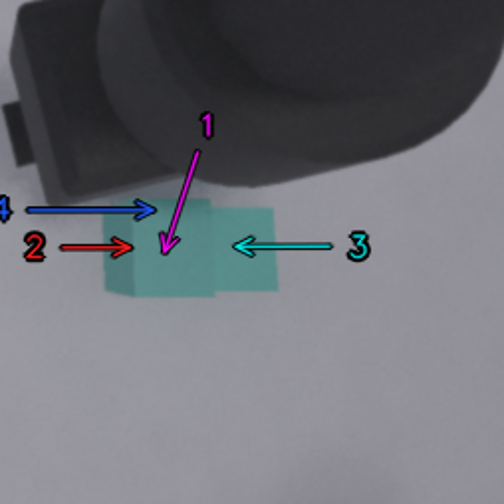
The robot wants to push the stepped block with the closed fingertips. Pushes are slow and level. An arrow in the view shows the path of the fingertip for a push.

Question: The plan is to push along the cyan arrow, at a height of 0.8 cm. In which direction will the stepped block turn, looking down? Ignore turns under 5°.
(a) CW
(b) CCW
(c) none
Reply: c
